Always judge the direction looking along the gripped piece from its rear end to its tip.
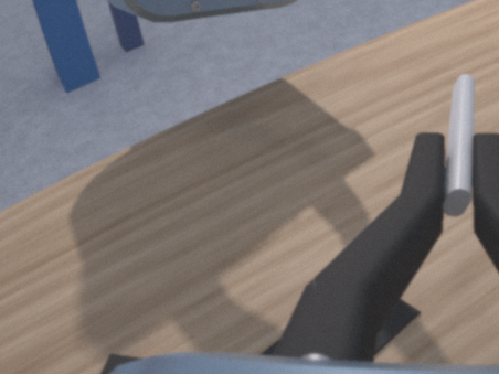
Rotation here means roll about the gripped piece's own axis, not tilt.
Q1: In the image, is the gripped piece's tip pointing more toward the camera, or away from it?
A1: Away
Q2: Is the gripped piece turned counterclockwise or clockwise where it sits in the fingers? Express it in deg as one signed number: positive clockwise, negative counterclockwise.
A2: 24
